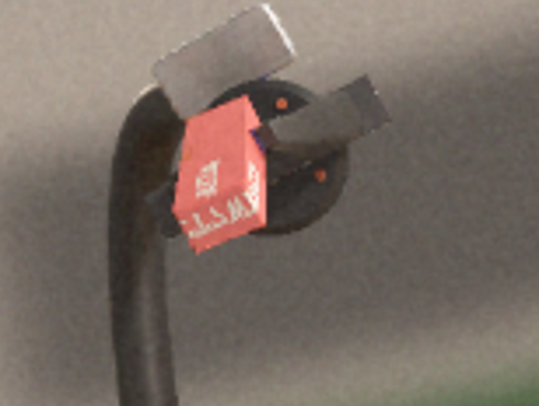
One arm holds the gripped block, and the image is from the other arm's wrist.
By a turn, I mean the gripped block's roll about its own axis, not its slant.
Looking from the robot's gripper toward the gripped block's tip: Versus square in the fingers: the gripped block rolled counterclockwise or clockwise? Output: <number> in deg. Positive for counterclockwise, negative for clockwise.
5

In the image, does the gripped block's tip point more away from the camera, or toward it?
Toward

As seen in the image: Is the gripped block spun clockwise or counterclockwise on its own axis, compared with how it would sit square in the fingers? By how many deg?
Clockwise, 5°
